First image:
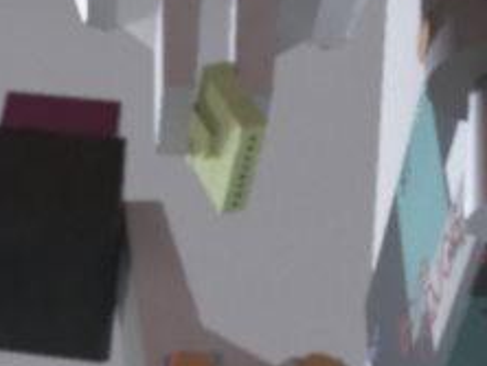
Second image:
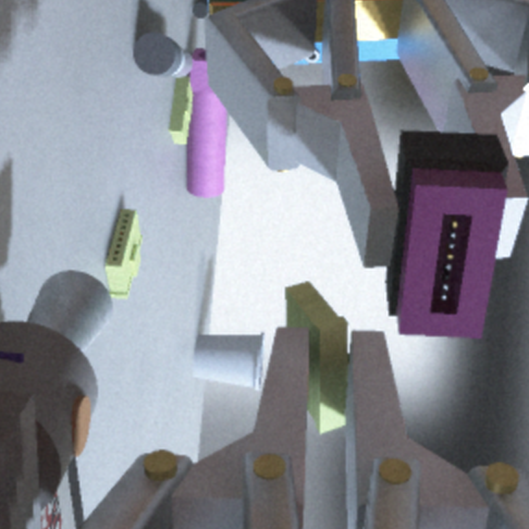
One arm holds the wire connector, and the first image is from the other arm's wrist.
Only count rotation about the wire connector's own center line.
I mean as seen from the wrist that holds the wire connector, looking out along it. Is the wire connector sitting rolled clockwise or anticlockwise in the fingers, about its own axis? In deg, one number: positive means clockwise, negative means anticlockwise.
-3

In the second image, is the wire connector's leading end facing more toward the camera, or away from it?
away
